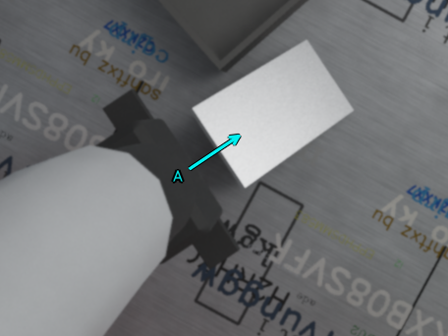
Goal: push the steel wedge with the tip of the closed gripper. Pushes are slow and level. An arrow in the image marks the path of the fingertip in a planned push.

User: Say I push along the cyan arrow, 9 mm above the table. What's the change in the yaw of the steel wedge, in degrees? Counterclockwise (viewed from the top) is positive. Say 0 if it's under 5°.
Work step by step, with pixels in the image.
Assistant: The push goes from (190, 168) to (238, 136).
In the image, it goes mostly right.
The center of mass is at (261, 120).
The push's line passes through the center of mass.
Pushing right, through the center of mass, slides it with almost no turn.
Answer: 0
